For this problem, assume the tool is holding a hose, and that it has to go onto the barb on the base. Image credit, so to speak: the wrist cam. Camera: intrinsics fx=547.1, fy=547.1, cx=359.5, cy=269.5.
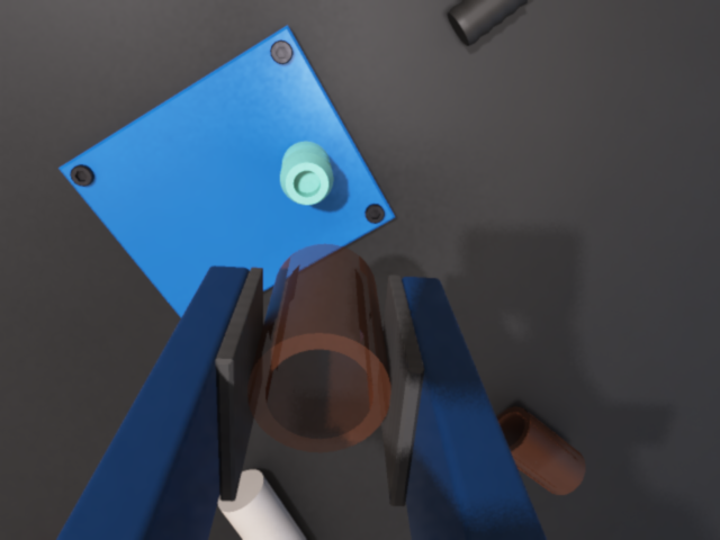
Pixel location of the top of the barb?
(307, 183)
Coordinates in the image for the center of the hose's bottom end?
(325, 291)
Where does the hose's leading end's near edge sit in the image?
(322, 243)
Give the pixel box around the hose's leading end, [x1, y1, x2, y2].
[274, 243, 375, 335]
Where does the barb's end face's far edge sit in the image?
(308, 204)
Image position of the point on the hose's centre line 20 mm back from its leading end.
(322, 338)
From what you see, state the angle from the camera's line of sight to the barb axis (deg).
14 deg
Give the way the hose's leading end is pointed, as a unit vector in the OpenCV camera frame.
[-0.03, -0.39, 0.92]
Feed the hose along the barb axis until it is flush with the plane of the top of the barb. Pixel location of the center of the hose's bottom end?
(319, 217)
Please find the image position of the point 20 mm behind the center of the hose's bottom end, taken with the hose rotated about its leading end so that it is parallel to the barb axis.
(329, 339)
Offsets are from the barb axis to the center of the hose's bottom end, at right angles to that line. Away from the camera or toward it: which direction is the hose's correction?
Toward the camera.
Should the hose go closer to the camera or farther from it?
Closer
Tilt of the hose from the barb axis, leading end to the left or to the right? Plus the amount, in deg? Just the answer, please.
right, 4 deg
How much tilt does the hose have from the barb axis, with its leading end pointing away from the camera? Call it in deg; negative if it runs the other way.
0
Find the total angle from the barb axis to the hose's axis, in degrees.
4 deg
